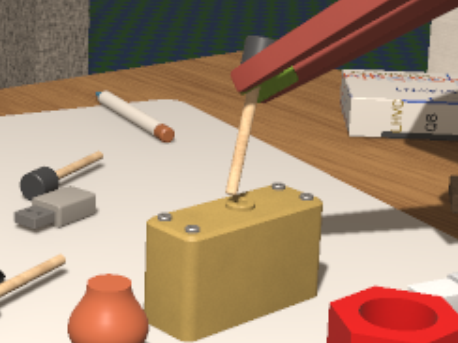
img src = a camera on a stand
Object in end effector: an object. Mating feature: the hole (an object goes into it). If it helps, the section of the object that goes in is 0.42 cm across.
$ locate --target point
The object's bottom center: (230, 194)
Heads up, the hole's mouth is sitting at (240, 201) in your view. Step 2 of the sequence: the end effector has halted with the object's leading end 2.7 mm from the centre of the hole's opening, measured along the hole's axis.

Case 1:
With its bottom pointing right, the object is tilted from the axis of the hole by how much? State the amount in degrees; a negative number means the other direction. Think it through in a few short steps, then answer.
Bottom at (230, 194)
50 mm back along its center line: (260, 55)
If it were straight, that would be at (237, 54)
The difference has a component of 23.6 px right
At about 2.9 px/mm, that's 23.6 / 2.9 = 8.1 mm
Its upper end leans asin(8.1 / 50) = 9° that way, so its bottom points left
Answer: -9
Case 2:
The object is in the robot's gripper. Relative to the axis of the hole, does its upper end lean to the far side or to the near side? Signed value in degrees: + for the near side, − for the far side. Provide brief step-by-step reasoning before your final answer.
If it were straight, the object would be seen about 71° from end-on
It's seen about 93° from end-on
Its upper end leans 93 - 71 = 22° to the far side, so its bottom points to the near side
Answer: -22
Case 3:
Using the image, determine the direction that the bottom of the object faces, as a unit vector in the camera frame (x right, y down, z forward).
[-0.21, 0.97, -0.15]
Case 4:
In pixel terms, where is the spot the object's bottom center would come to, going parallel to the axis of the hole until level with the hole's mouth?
(230, 202)
